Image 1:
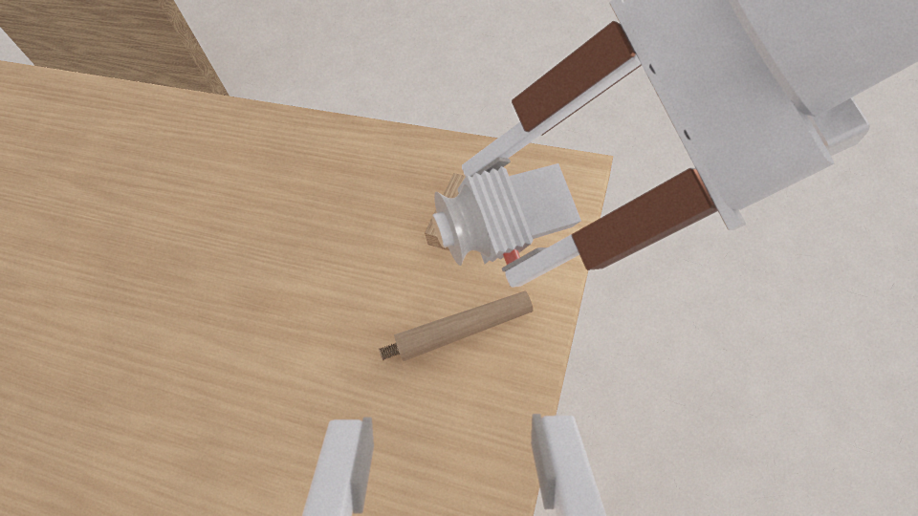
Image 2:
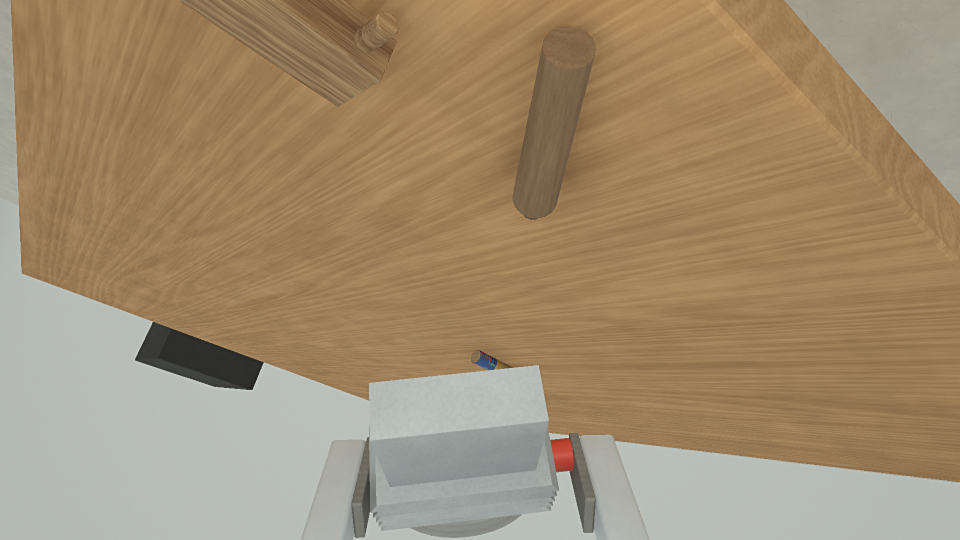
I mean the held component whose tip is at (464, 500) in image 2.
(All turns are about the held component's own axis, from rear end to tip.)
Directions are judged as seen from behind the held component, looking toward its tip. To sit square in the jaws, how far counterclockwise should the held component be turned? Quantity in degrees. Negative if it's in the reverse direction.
-5
